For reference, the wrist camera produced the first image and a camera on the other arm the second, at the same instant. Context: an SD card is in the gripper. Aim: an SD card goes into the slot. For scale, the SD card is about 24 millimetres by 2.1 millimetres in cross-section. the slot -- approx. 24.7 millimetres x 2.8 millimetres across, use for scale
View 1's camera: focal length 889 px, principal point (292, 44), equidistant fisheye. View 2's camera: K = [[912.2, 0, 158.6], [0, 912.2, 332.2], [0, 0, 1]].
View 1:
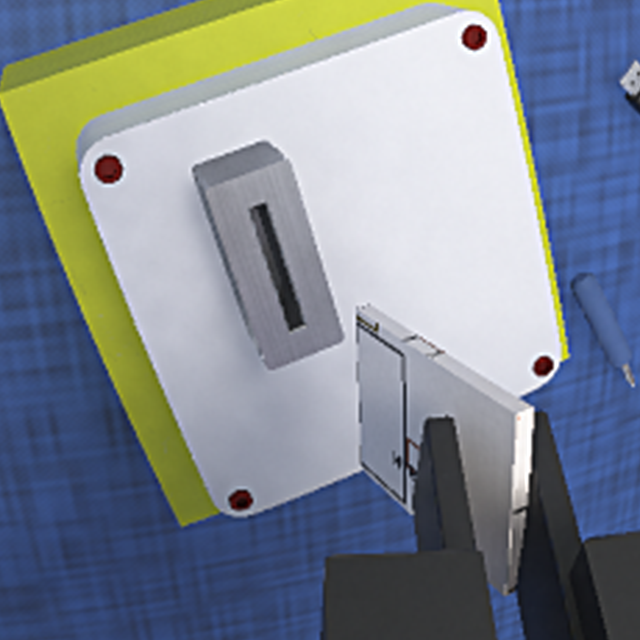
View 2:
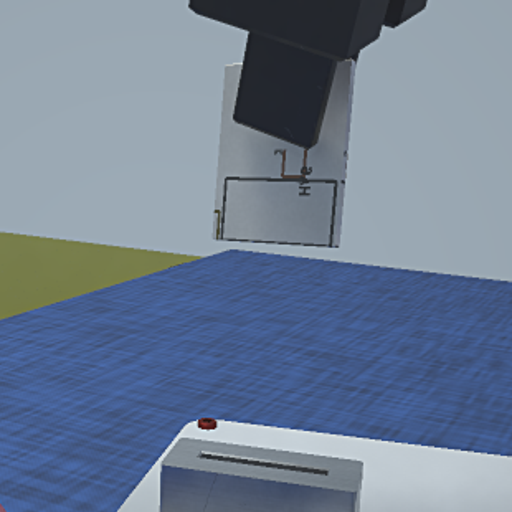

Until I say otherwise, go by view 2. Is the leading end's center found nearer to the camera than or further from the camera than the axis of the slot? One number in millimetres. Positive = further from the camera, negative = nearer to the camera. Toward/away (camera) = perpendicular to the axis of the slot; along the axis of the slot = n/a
0.0
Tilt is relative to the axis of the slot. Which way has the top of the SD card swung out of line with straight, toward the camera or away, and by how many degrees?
Away from the camera, 10°
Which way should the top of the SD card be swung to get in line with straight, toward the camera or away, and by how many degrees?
Toward the camera, 10°
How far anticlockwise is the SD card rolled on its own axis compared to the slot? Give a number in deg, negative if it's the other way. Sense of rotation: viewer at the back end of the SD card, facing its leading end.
-14
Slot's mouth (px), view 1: (278, 270)
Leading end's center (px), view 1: (364, 389)
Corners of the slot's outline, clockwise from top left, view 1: (250, 209), (265, 203), (305, 326), (290, 331)
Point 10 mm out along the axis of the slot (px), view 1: (294, 293)
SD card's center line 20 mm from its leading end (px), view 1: (453, 459)
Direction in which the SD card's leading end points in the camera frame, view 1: [-0.43, -0.08, 0.90]
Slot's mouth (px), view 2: (262, 462)
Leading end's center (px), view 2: (273, 243)
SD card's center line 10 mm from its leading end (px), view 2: (278, 187)
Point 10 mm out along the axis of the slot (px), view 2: (265, 413)
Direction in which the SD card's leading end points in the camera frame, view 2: [-0.07, 0.99, 0.10]
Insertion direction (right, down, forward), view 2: [-0.02, 0.97, 0.26]
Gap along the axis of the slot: 42.6 mm
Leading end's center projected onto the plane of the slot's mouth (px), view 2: (261, 462)
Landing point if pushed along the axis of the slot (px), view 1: (278, 269)
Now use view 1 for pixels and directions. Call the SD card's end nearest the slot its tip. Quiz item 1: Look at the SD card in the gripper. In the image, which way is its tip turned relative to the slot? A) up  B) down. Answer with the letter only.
B
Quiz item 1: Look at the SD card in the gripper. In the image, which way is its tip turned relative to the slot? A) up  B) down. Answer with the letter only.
B
